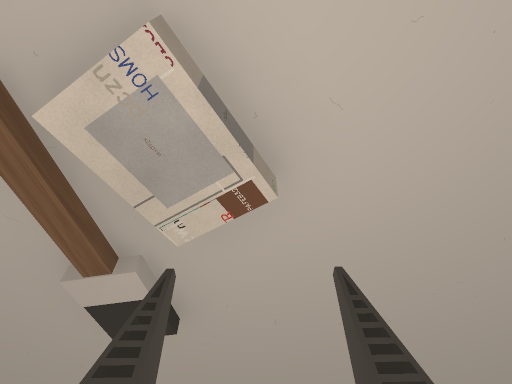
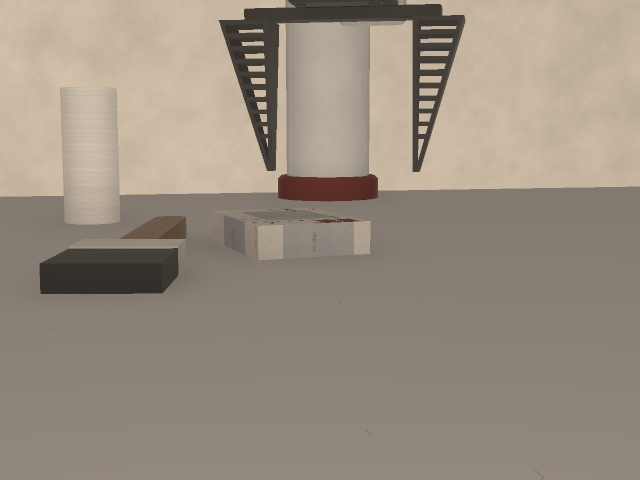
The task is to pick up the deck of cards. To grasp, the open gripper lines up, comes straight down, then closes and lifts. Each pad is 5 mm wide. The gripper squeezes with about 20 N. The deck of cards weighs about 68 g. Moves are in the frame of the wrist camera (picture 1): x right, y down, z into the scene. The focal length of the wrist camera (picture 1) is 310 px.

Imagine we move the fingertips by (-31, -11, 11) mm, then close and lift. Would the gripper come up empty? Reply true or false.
true
